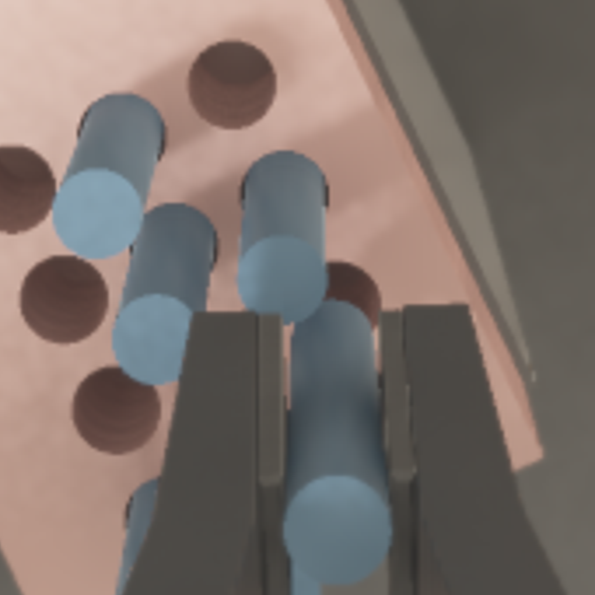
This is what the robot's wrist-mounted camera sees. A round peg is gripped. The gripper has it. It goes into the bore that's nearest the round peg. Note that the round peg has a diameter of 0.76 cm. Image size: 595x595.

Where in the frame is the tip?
[332, 342]
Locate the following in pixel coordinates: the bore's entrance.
[336, 305]
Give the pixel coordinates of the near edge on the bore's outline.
[335, 260]
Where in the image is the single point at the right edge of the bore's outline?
[381, 303]
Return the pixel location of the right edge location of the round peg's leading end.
[374, 340]
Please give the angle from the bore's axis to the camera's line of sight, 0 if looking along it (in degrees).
18.9 deg
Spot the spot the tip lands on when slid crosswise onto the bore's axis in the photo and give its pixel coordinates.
[338, 348]
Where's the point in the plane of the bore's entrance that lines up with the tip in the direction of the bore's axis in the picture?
[330, 300]
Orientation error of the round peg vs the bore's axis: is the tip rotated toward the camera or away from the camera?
Away
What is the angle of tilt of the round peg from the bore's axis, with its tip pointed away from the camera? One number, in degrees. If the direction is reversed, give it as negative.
2.7
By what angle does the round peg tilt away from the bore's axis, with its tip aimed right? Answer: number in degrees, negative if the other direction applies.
0.2
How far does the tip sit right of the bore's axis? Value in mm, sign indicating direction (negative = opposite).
-0.6
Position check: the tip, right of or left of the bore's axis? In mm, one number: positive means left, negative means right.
0.6
